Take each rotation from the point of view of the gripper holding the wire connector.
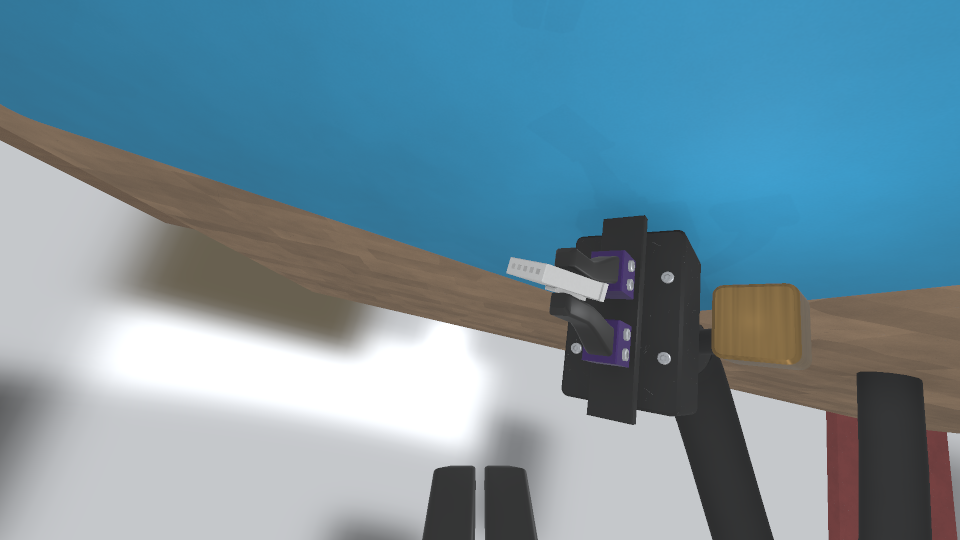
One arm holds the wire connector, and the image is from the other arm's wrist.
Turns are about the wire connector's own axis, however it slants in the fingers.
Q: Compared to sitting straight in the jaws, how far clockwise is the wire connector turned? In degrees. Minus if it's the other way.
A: -14.0
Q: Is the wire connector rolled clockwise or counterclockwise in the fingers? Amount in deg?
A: 14.0° counterclockwise
